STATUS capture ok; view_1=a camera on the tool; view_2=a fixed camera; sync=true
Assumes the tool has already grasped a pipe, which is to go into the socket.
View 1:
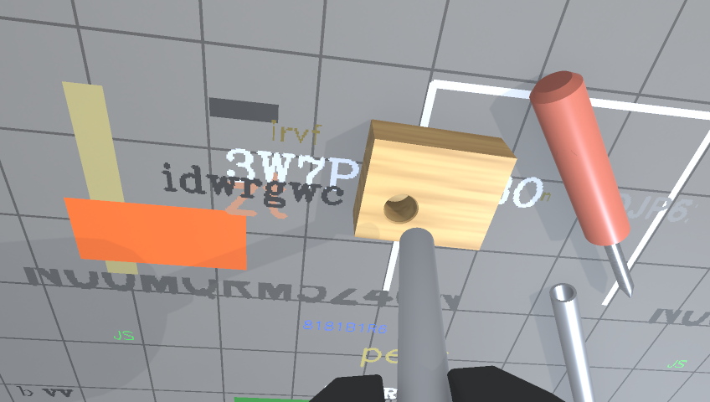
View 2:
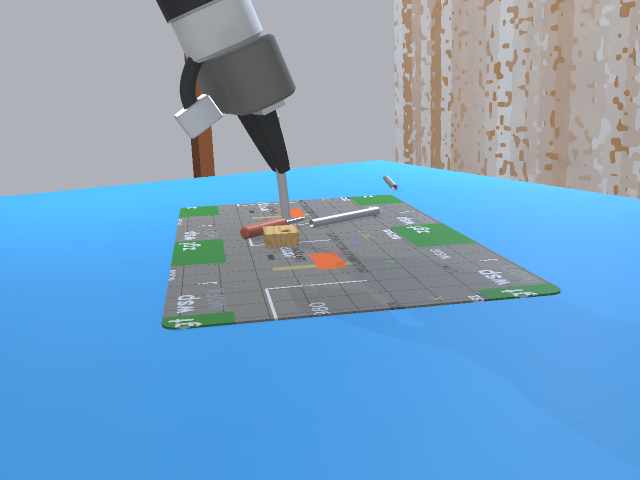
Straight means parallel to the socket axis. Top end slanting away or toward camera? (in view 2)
toward
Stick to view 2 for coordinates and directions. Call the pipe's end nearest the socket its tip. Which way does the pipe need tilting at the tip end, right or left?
Left
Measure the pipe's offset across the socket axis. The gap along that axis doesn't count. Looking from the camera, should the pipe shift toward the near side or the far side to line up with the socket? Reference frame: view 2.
Near side
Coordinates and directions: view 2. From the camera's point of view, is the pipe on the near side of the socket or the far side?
The far side.
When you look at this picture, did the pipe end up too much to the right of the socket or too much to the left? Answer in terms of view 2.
right
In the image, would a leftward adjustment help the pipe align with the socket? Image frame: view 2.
Yes
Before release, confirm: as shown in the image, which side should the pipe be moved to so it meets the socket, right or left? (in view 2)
Left
